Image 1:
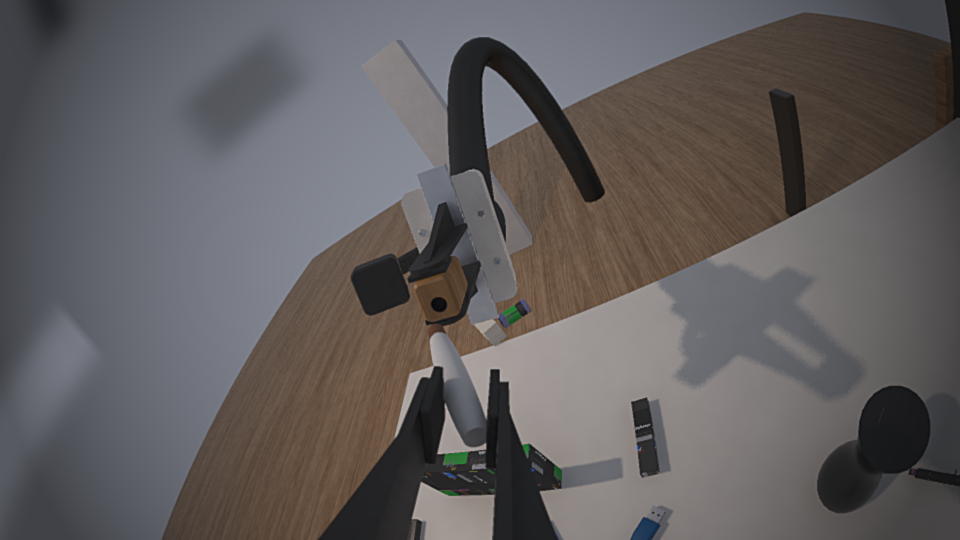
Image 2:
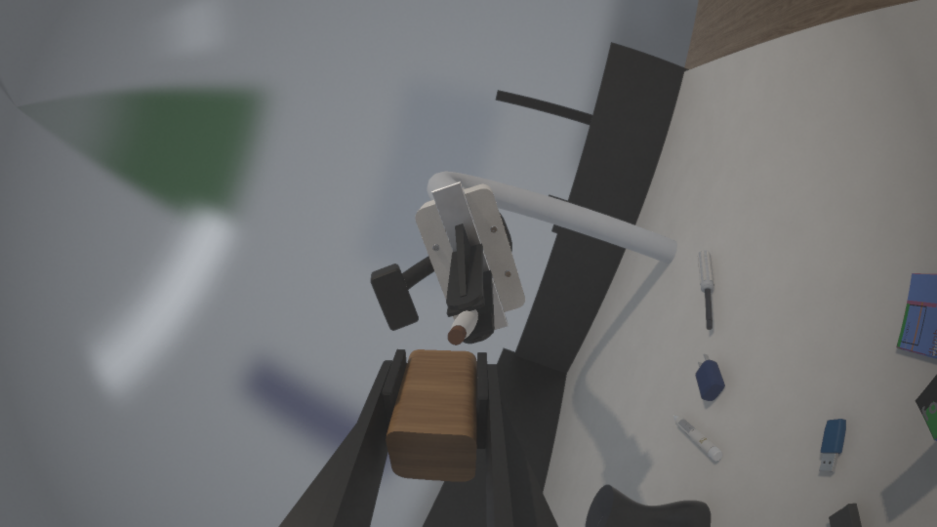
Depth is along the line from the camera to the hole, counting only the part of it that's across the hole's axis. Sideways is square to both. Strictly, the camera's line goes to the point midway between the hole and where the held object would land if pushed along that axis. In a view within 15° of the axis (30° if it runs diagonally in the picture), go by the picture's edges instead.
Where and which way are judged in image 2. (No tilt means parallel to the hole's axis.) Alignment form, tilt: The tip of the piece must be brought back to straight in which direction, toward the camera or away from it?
The tip must be brought back 18° away from the camera.
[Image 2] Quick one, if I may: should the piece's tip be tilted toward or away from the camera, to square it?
Away
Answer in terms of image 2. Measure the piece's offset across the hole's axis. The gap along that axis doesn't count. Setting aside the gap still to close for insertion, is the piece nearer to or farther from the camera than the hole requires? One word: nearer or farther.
farther
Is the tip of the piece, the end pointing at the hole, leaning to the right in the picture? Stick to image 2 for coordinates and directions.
No
